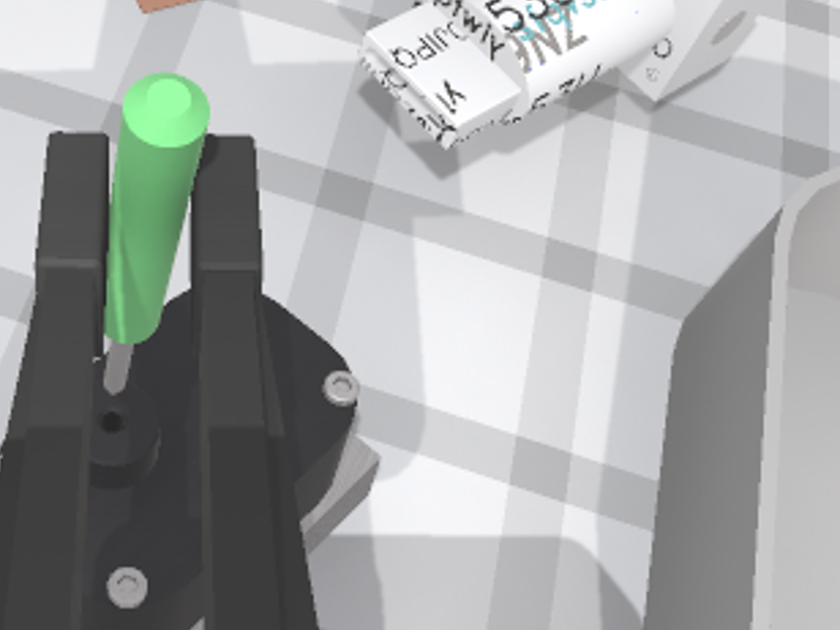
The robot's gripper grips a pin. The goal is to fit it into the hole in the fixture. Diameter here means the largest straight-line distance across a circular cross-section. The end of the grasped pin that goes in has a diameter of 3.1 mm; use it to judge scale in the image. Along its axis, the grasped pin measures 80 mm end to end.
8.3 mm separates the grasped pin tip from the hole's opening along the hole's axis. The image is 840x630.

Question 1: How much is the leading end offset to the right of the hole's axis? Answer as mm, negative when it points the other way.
0

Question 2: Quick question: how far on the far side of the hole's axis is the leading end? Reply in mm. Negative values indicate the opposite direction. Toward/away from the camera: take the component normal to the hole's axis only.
0

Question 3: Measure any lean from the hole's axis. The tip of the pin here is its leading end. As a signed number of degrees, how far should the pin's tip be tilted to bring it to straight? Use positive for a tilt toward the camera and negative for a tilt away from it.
+11°

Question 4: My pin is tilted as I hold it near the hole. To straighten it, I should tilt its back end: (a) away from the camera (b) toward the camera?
a

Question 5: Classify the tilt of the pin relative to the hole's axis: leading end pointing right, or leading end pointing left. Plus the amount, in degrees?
3° left

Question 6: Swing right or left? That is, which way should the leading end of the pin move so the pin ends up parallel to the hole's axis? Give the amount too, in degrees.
3° right
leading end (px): [112, 393]
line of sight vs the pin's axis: 20°
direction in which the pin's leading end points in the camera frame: [-0.07, 0.47, 0.88]
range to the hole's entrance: 20.1 cm
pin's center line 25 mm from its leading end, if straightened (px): [116, 292]
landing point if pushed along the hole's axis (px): [111, 422]
